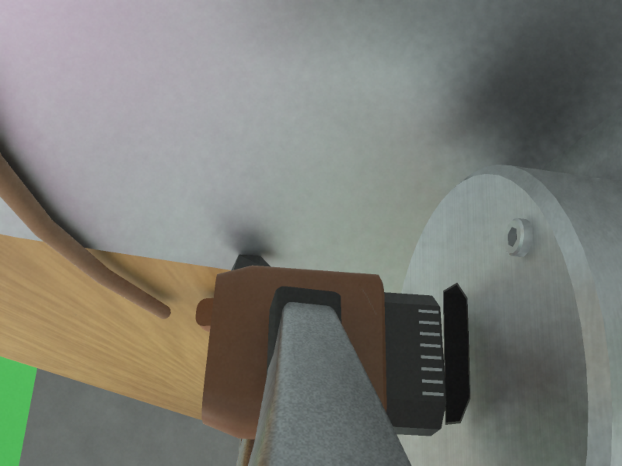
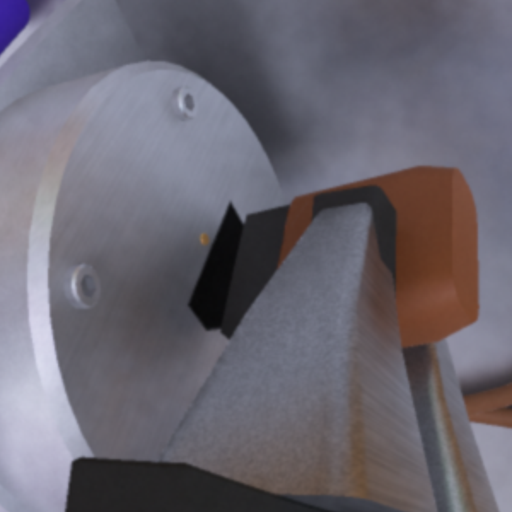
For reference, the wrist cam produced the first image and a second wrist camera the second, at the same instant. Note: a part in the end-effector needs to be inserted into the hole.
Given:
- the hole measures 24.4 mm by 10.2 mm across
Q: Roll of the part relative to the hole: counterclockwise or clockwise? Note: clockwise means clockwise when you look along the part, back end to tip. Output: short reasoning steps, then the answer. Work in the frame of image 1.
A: Across its tip, its midline runs from (432, 297) to (440, 430)
Matched to the hole, that would run from (434, 294) to (436, 431)
So it's rolled about 9° counterclockwise
Answer: Counterclockwise

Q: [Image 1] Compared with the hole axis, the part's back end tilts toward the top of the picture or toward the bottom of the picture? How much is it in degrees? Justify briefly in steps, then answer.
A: Tip at (435, 360)
30 mm back along its center line: (265, 350)
If it were straight, that would be at (267, 346)
The difference has a component of 3.7 px toward the bottom of the picture
At about 5.96 px/mm, that's 3.7 / 5.96 = 0.6 mm
Its back end leans asin(0.6 / 30) = 1° that way, so its tip points toward the top of the picture
Answer: 1° down

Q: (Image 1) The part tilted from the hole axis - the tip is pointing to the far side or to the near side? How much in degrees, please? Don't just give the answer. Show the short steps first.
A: Tip at (435, 360)
30 mm back along its center line: (265, 350)
If it were straight, that would be at (267, 346)
The difference has a component of 2.3 px to the far side
At about 0.73 px/mm, that's 2.3 / 0.73 = 3.2 mm
Its back end leans asin(3.2 / 30) = 6° that way, so its tip points to the near side
Answer: 6° to the near side

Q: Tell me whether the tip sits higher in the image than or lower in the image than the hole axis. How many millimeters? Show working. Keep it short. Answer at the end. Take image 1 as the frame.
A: Tip at (435, 360), hole at (456, 351)
Gap along the axis ≈ 4.7 mm
Pushed straight in, it lands at (460, 362)
Its miss has a component of 11.1 px toward the bottom of the picture
Scale that way ≈ 5.66 px/mm
Offset = 11.1 / 5.66 = 2.0 mm
Answer: 2.0 mm lower

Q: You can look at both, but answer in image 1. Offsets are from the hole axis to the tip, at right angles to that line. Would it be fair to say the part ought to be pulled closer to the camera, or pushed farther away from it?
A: pushed
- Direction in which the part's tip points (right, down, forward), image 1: [0.99, 0.08, 0.07]
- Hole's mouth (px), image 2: (223, 270)
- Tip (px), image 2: (248, 286)
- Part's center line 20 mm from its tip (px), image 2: (351, 266)
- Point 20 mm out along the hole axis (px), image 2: (328, 259)
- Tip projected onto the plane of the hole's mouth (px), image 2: (224, 288)

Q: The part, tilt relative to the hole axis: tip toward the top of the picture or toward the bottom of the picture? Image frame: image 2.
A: Down

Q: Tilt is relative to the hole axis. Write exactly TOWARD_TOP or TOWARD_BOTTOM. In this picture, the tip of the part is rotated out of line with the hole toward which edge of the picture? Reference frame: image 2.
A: TOWARD_BOTTOM
